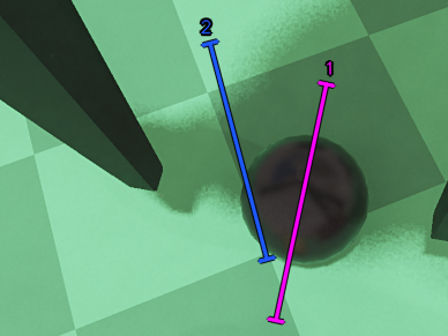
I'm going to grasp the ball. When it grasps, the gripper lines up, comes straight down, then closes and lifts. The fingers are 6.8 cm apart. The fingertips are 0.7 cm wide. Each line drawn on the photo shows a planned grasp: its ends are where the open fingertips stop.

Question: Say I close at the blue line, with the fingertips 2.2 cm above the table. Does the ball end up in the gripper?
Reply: No
